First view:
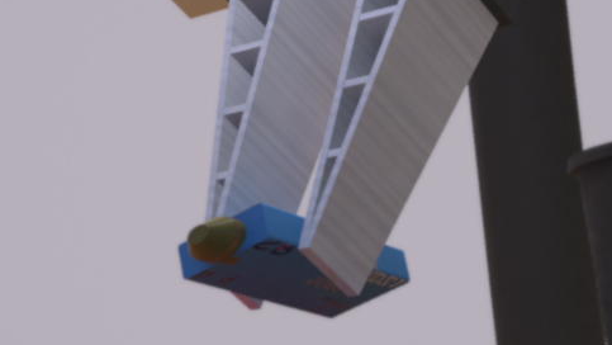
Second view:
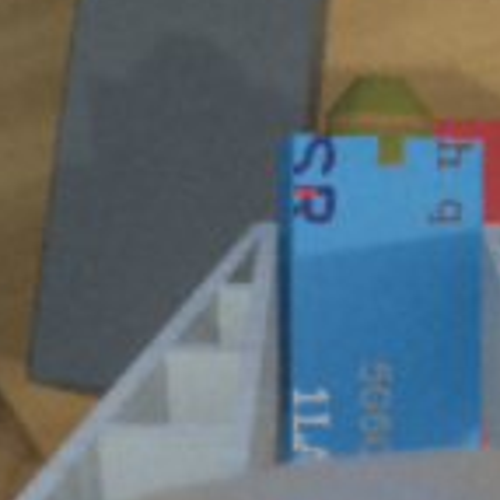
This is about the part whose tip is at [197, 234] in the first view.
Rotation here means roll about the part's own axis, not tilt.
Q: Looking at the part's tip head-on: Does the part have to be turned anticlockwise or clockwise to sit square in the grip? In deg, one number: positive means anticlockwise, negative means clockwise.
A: -15
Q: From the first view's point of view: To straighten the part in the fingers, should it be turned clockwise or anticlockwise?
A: clockwise
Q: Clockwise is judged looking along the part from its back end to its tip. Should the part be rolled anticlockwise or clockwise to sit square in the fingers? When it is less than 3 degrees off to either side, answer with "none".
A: anticlockwise
